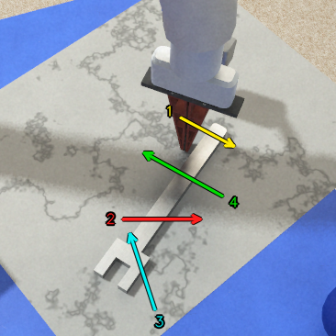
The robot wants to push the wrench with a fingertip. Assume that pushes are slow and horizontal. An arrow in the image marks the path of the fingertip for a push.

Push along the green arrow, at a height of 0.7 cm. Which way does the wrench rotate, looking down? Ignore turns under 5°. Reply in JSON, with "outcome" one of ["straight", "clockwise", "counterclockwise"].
{"outcome": "counterclockwise"}
